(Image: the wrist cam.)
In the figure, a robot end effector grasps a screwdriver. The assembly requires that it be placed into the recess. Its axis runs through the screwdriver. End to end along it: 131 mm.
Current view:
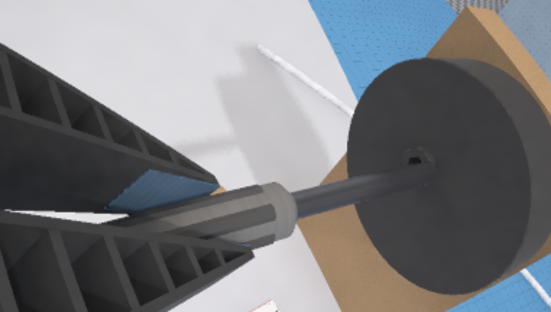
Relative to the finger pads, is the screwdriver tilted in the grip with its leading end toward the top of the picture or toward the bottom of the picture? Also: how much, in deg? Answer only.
1° down
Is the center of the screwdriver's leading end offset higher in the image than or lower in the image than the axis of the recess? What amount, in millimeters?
2.9 mm lower
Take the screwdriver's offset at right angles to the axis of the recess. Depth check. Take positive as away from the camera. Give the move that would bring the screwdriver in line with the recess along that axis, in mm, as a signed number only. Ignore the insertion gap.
+6.8
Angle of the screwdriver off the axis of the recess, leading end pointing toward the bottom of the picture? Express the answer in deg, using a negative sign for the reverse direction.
0
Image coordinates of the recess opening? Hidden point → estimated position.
(415, 167)
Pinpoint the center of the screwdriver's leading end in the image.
(429, 171)
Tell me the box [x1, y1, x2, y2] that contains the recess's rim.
[407, 156, 424, 177]
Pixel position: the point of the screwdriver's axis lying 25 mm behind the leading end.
(385, 182)
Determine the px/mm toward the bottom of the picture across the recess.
2.6
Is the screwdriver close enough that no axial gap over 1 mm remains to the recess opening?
Yes
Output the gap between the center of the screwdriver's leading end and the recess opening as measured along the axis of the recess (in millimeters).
0.2
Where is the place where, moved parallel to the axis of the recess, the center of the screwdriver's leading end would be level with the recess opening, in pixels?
(430, 171)
